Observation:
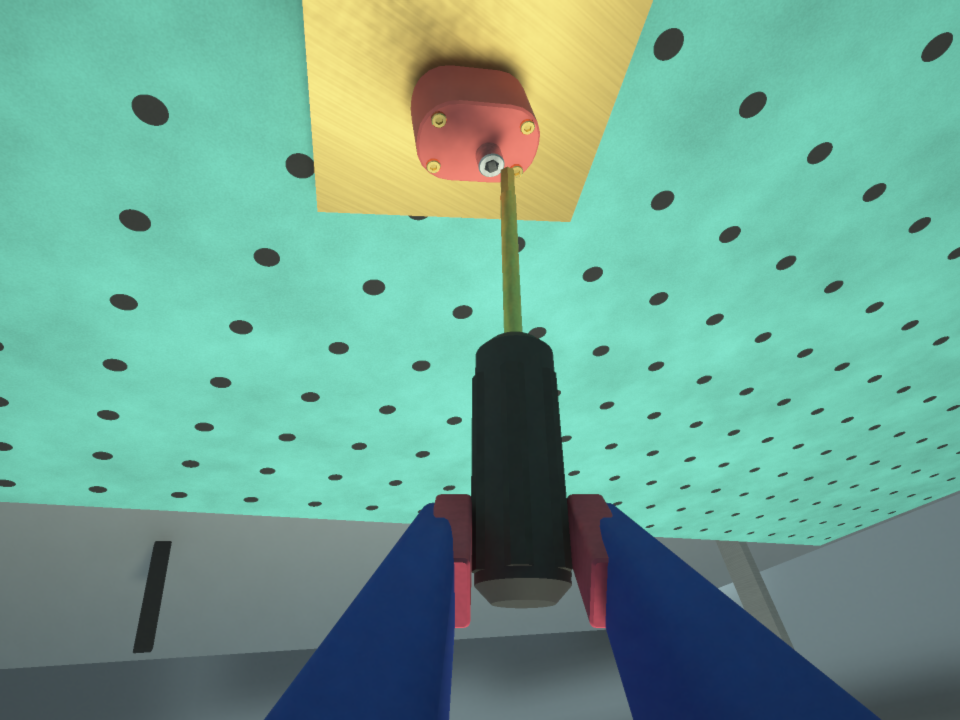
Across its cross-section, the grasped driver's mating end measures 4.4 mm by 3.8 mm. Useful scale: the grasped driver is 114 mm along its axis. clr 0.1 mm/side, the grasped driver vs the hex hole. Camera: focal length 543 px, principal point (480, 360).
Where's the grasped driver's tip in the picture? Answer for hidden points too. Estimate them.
(507, 172)
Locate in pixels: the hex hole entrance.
(491, 166)
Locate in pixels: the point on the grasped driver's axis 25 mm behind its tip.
(509, 236)
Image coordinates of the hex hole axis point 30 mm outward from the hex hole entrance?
(511, 232)
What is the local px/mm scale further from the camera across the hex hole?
2.9
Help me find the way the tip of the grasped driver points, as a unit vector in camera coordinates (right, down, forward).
[0.00, -0.86, 0.52]
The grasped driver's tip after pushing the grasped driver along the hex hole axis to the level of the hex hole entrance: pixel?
(502, 157)
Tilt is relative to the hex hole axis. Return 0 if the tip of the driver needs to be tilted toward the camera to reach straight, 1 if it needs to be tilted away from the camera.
1
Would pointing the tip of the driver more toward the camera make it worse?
Yes
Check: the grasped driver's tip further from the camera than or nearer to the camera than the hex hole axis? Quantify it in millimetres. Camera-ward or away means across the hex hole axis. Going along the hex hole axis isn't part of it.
1.5 mm nearer
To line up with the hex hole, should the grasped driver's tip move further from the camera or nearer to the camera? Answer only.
Further
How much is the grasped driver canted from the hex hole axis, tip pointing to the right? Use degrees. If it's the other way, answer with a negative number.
10
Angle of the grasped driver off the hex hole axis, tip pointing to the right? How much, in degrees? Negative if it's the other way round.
10
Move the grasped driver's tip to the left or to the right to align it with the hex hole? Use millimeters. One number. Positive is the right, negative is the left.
-3.8
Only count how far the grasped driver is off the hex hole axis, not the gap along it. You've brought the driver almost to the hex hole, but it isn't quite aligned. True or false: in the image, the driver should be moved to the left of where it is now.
True
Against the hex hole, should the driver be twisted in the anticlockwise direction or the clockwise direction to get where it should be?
clockwise
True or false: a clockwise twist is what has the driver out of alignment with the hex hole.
False
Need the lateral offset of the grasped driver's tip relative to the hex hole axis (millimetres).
4.0
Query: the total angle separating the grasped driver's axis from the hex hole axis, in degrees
11
